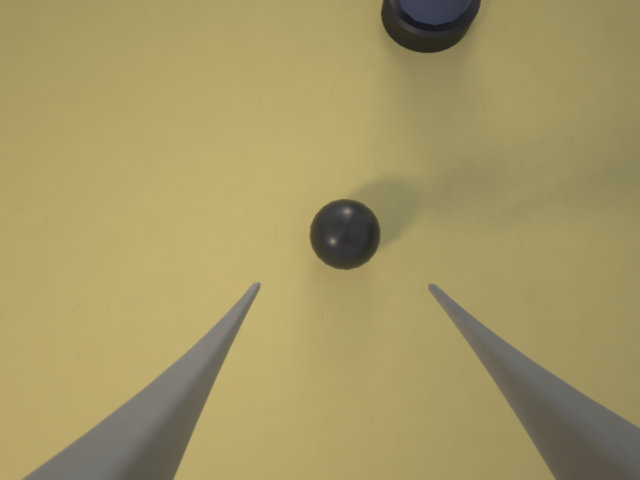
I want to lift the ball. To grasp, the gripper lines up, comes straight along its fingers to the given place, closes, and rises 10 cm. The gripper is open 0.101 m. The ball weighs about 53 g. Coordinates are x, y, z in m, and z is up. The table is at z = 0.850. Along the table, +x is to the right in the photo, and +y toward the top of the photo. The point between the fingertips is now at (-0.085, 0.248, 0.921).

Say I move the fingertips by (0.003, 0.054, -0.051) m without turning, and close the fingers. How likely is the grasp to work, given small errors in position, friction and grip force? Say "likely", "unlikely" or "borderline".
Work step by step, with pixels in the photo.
Open fingertips: (281, 217) and (404, 218)
Their height above the table: 0.020 m
Way in: clear.
The fingers overlap it by 0.040 m from their tips.
Width at the pads: 0.051 m
Once gripped, the pads press on it about 20° from head-on.
Weight: about 53 g
Center of mass: (344, 234)
The pads can hold that.
Answer: likely
